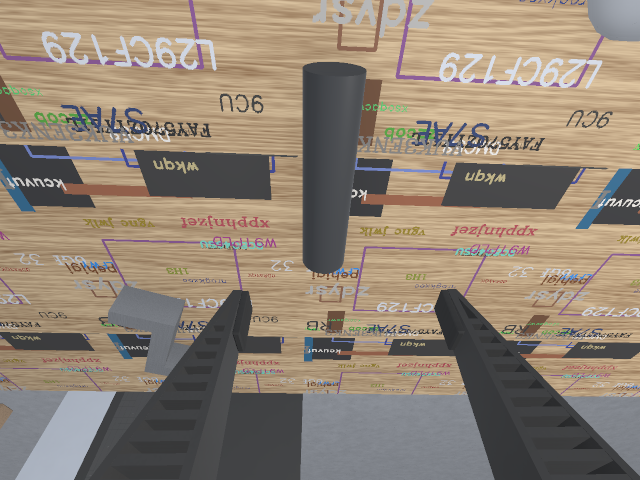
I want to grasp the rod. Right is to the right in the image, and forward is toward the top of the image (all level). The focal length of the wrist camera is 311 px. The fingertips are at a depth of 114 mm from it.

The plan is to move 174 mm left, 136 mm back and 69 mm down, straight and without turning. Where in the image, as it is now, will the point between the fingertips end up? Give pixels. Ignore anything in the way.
[116, 341]

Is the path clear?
No

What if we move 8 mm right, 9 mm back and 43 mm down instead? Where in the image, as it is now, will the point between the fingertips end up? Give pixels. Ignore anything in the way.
[353, 240]

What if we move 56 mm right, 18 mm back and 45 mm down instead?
[444, 252]

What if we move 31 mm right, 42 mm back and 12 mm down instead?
[401, 335]

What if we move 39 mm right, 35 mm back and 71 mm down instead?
[396, 243]
